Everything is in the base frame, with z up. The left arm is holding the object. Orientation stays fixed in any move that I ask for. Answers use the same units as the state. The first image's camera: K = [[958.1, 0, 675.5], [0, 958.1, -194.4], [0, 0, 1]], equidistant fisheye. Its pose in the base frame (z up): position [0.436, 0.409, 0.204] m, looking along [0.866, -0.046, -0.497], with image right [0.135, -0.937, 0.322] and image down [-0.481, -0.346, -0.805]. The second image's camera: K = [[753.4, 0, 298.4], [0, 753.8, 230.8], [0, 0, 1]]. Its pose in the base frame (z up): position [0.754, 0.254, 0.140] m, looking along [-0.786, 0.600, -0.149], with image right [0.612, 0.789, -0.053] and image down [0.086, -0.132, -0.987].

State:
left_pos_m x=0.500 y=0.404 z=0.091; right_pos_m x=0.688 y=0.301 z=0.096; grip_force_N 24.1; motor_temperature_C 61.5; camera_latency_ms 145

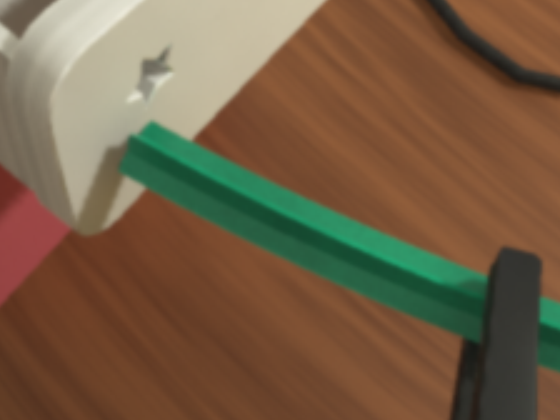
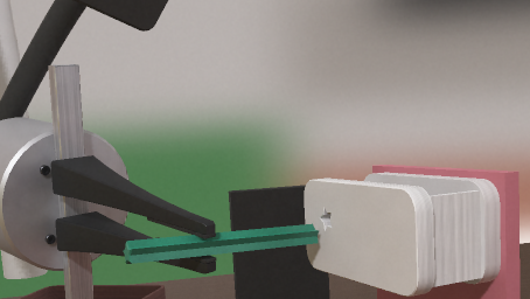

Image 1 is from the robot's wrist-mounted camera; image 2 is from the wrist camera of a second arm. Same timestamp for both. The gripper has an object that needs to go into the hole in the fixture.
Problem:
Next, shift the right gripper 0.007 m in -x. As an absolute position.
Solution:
x=0.681 y=0.301 z=0.096
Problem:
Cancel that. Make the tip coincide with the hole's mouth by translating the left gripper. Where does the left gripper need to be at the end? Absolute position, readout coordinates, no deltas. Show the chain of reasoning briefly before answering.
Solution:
Now at x=0.500 y=0.404 z=0.091
Move by x=0.008 y=0.001 z=0.007
x: 0.500 + 0.008 = 0.508
y: 0.404 + 0.001 = 0.405
z: 0.091 + 0.007 = 0.098
Answer: x=0.508 y=0.405 z=0.098
